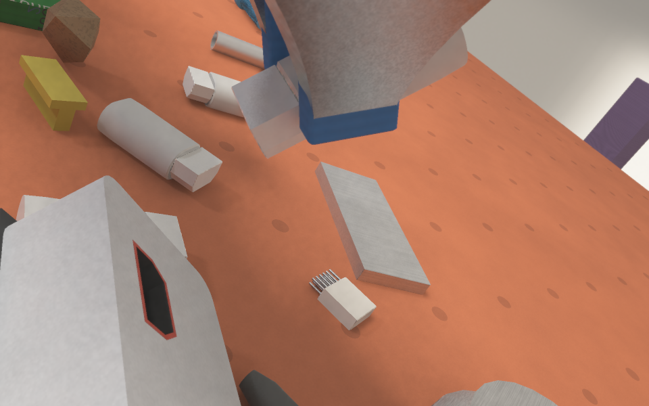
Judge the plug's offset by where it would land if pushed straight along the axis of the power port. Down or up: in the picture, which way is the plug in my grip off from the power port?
up
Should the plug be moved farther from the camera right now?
No
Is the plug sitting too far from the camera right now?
Yes
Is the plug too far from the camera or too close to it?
Too far from the camera, by 6 mm.
